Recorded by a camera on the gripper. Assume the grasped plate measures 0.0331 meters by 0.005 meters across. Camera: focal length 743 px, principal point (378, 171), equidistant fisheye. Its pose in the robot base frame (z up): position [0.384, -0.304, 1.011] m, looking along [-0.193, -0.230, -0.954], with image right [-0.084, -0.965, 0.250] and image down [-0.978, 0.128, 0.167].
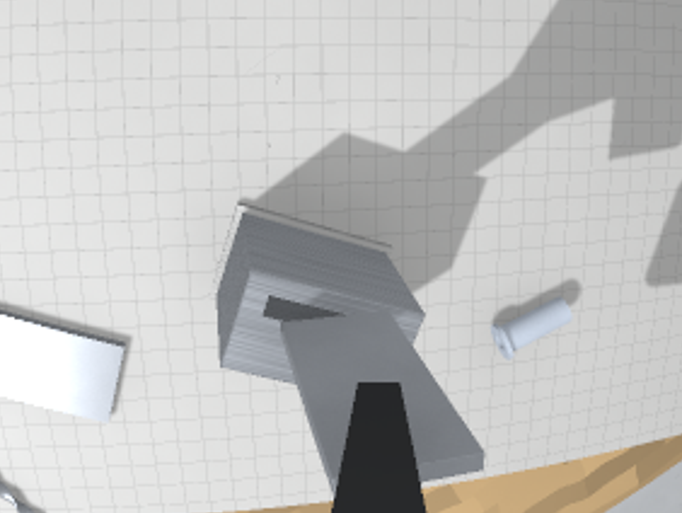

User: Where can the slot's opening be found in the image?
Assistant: (321, 319)
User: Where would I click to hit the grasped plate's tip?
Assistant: (335, 323)
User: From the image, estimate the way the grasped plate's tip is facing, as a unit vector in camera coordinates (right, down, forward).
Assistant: [-0.25, -0.23, 0.94]
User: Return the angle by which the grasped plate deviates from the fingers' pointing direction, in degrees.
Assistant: 15.1°
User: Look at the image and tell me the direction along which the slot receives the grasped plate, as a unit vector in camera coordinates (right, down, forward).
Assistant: [-0.22, -0.25, 0.94]
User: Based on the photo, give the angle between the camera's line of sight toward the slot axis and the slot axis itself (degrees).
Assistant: 27.5°
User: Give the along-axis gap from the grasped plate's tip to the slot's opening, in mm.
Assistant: 1 mm
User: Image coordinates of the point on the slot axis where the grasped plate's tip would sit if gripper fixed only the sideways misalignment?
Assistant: (321, 320)
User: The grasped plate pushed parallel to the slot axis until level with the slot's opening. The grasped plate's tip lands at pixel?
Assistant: (334, 322)
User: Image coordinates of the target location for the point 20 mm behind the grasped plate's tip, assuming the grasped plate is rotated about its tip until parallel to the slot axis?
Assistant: (347, 355)
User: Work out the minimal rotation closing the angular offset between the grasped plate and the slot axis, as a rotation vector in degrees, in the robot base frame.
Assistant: [-2, -1, 0]
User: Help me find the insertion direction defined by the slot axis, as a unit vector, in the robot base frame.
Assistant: [0.09, -0.04, -1.00]
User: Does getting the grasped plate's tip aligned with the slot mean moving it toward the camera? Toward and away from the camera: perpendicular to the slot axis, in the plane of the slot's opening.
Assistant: yes
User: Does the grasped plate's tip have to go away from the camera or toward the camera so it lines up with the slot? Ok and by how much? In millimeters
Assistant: toward, 2 mm
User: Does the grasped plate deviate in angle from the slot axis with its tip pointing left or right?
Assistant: left
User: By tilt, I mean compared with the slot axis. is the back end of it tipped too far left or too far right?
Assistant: right
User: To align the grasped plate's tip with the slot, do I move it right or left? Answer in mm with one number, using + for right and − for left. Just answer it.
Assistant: -4
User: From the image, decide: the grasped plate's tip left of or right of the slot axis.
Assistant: right
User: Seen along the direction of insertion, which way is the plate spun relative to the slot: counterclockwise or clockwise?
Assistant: It's spun counterclockwise.
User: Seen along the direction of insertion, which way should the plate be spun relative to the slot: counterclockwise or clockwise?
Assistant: It should be spun clockwise.
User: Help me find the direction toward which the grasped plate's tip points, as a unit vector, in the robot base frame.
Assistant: [0.06, 0.00, -1.00]
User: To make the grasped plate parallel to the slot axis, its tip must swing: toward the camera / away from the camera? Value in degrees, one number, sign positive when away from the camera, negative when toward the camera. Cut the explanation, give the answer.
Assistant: -0.7
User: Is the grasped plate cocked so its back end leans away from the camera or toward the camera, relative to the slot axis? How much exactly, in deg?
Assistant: toward, 0.7°
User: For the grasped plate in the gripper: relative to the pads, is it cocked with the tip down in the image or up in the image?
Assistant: down
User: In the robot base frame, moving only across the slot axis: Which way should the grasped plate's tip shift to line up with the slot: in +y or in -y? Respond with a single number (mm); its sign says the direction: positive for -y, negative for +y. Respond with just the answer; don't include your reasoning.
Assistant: -4
